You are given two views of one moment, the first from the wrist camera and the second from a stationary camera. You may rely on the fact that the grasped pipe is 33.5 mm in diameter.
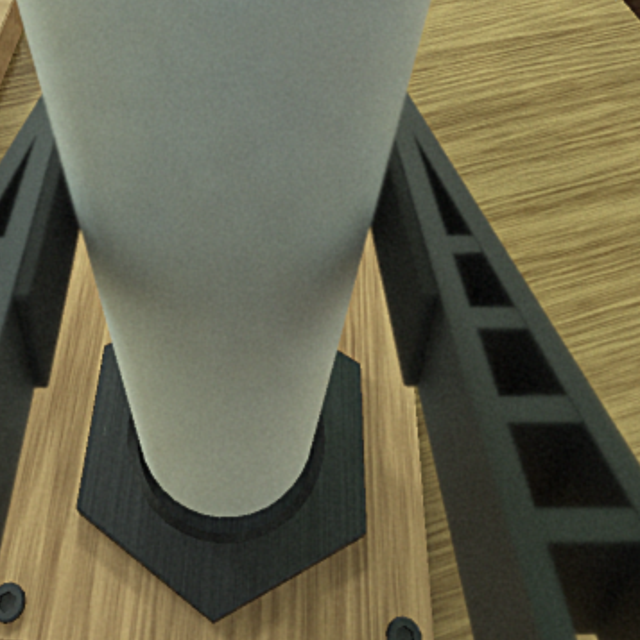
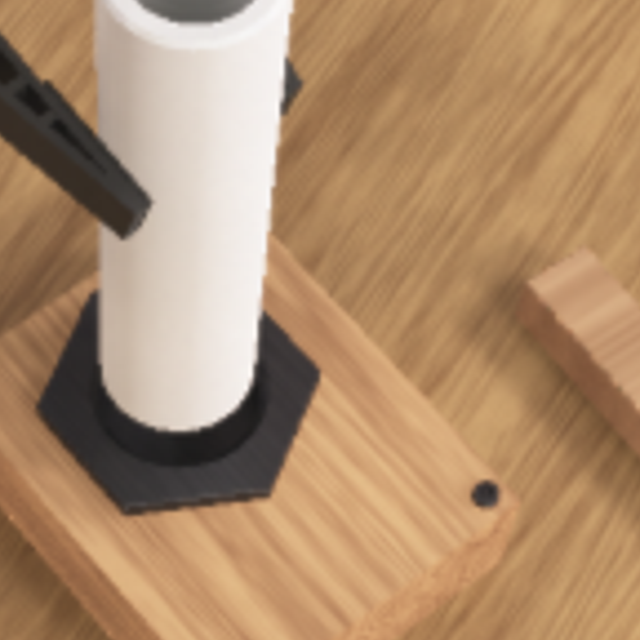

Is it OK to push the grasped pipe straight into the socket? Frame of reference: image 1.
Yes. It's lined up and straight, so guide it straight in.
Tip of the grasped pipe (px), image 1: (226, 420)
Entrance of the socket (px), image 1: (225, 431)
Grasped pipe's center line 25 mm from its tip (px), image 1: (225, 373)
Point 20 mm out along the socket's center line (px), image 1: (225, 397)
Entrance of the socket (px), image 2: (179, 387)
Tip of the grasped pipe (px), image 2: (177, 362)
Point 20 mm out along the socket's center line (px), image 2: (181, 341)
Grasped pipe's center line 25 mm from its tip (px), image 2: (180, 302)
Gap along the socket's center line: 10 mm
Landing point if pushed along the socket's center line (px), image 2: (176, 385)
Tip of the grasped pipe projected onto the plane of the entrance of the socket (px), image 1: (226, 436)
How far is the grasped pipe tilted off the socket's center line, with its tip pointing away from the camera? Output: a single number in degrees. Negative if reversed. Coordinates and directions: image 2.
0
